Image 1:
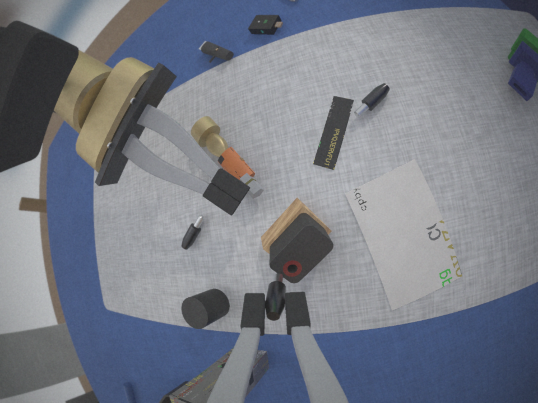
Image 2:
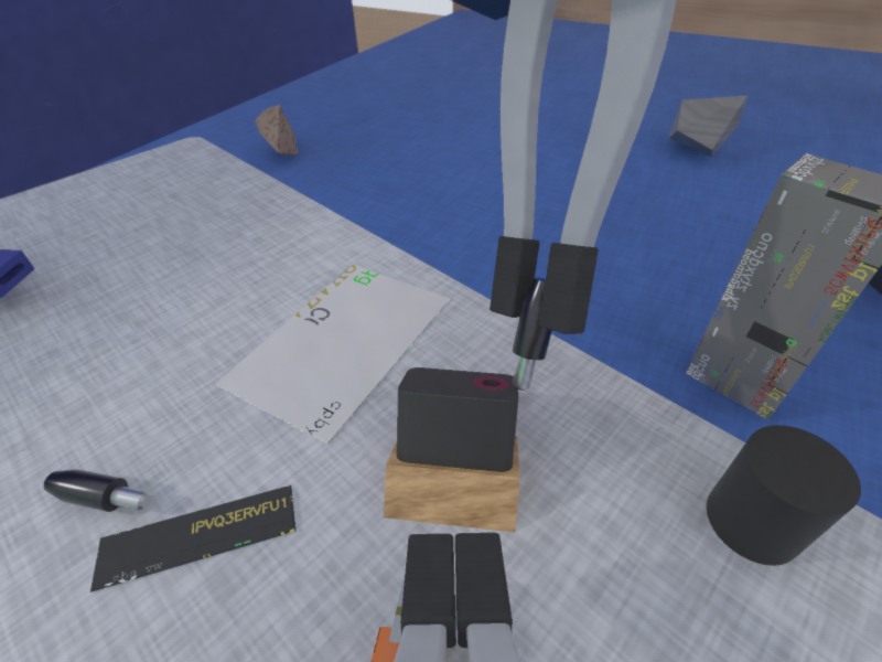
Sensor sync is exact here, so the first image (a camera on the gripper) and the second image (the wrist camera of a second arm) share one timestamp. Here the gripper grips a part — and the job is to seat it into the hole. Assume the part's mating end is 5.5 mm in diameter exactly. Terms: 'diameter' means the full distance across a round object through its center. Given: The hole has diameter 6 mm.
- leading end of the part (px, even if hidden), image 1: (278, 276)
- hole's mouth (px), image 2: (491, 383)
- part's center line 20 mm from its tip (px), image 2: (535, 324)
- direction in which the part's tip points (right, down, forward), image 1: [0.11, -0.32, 0.94]
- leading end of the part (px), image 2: (520, 387)
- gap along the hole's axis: 0.4 mm
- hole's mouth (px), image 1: (292, 268)

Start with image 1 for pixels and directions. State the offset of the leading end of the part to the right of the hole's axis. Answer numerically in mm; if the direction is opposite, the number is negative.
-8.5

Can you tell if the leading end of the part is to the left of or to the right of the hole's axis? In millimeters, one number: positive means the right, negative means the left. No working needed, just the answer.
-8.5

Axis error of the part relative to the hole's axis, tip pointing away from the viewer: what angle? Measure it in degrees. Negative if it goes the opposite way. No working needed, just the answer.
-4
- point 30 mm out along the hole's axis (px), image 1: (297, 300)
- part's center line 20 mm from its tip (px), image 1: (275, 298)
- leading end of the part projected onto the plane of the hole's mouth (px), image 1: (278, 275)
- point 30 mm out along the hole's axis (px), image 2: (498, 286)

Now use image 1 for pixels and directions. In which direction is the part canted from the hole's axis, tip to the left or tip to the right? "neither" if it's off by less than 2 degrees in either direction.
right

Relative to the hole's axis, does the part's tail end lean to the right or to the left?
left
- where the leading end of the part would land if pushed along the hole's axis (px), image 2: (520, 389)

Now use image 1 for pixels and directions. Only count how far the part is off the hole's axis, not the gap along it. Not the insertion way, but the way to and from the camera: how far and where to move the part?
3.9 mm closer to the camera

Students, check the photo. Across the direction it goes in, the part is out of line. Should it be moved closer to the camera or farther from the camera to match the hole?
Closer

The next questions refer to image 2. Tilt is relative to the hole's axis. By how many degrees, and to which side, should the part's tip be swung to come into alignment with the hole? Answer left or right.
7 degrees, right

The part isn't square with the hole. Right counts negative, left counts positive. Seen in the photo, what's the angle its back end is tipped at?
-7°
